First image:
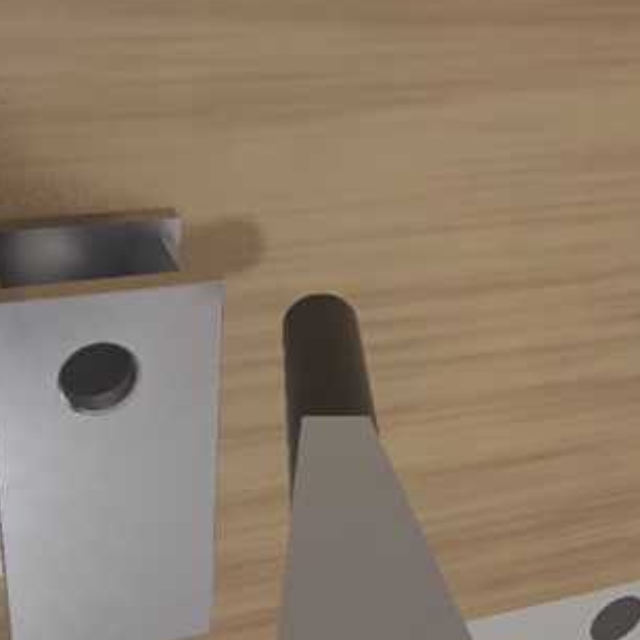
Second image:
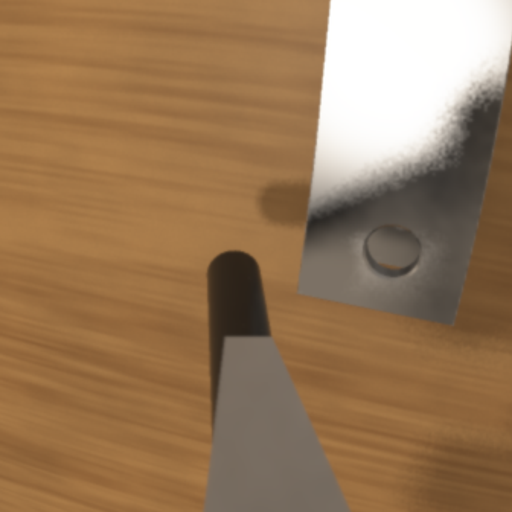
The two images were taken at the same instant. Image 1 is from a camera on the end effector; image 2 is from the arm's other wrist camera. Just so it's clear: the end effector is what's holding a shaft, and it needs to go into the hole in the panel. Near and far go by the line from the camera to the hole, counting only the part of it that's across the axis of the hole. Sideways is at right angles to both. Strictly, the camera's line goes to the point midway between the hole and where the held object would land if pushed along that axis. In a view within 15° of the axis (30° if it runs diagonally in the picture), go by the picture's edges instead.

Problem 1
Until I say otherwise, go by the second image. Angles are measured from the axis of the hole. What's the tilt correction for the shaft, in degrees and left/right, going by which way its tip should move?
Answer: 19° right
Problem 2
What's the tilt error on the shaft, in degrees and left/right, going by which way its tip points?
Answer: 19° left
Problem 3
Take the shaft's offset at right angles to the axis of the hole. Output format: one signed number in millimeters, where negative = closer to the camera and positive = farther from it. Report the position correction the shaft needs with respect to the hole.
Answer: -20.7
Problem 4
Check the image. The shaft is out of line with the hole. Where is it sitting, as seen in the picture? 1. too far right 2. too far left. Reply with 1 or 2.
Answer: 2
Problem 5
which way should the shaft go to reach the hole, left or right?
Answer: right
